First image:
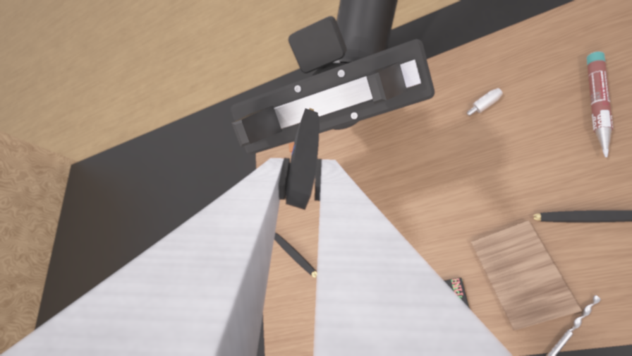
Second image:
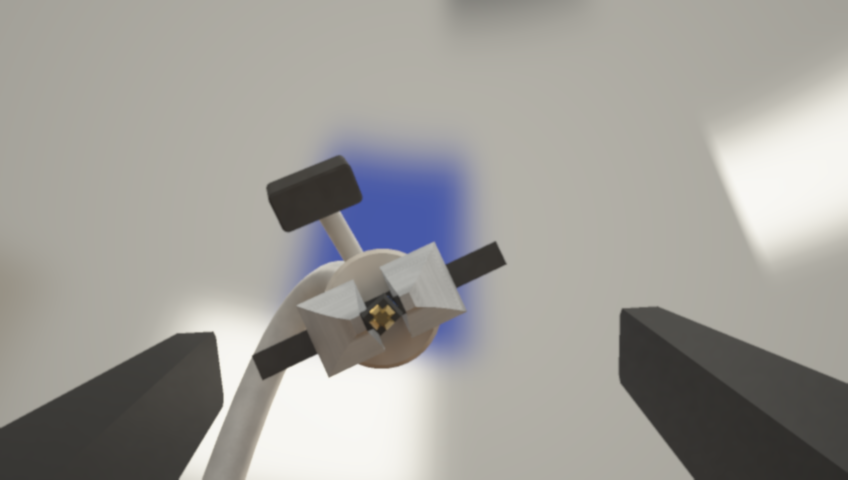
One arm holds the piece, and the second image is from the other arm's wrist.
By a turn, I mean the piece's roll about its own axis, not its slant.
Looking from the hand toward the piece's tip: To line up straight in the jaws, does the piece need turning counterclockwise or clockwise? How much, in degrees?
19° counterclockwise
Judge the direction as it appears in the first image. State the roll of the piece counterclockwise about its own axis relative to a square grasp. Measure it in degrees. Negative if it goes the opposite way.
-19
